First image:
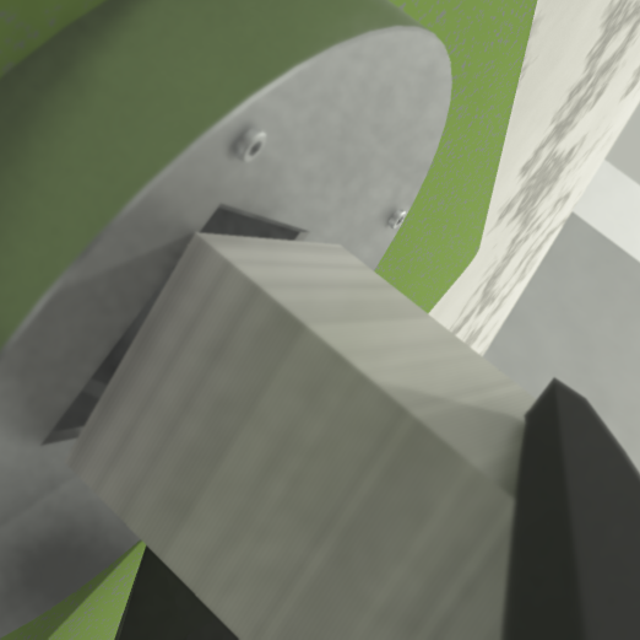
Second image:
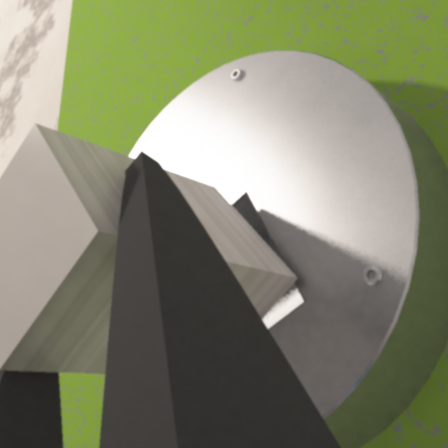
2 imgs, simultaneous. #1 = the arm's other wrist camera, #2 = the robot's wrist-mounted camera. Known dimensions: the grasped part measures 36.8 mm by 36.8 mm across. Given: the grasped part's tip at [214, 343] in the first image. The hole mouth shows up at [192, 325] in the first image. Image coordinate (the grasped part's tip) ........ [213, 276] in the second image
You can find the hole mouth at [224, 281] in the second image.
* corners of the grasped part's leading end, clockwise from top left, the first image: [195, 232], [340, 244], [228, 427], [64, 461]
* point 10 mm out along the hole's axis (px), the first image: [243, 367]
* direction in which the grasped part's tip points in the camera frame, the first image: [-0.75, -0.57, 0.33]
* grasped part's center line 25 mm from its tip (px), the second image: [153, 264]
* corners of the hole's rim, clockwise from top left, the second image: [165, 267], [245, 194], [301, 300], [200, 377]
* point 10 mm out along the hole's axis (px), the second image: [200, 271]
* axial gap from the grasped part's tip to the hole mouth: 4.3 mm
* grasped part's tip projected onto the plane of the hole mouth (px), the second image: [223, 281]
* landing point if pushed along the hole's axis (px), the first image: [192, 325]

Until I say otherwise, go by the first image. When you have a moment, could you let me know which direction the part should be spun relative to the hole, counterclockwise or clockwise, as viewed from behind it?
Clockwise

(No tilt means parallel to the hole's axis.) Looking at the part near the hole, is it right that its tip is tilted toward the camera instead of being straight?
No

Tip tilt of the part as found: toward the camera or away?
As found, the tip is tilted 10.5° away from the camera.

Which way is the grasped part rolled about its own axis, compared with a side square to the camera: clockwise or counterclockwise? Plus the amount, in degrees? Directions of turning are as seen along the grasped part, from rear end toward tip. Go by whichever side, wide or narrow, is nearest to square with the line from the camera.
25.4 deg counterclockwise

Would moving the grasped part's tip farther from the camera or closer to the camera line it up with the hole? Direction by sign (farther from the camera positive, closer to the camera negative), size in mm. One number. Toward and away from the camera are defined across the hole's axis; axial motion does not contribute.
-0.1

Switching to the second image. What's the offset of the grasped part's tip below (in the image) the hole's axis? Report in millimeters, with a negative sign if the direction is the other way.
-0.1
